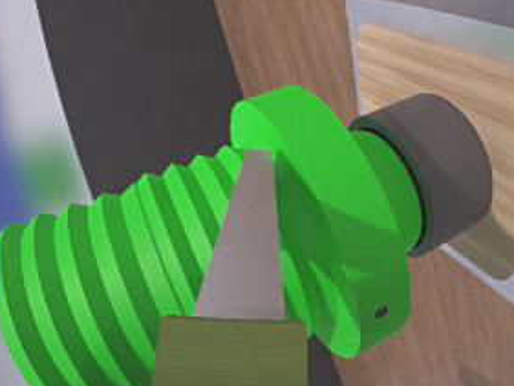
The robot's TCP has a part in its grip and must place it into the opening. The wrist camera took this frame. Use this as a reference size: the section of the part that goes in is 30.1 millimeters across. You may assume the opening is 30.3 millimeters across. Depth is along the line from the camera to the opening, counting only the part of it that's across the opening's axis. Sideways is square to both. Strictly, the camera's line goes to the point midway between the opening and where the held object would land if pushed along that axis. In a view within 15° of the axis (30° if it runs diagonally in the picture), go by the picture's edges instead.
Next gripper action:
It's lined up and straight, so guide it straight in.

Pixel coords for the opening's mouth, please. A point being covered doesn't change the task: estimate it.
(384, 189)

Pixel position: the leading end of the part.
(381, 190)

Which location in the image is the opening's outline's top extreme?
(356, 130)

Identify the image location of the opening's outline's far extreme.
(360, 200)

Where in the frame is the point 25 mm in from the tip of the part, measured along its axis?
(281, 235)

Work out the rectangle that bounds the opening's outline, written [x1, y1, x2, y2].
[348, 126, 426, 249]

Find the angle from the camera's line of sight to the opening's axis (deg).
64 deg

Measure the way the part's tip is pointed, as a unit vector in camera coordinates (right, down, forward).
[0.89, -0.29, 0.35]

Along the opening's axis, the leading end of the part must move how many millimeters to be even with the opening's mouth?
1 mm

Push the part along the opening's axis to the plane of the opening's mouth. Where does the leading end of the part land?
(384, 189)

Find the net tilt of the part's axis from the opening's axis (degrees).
0 deg
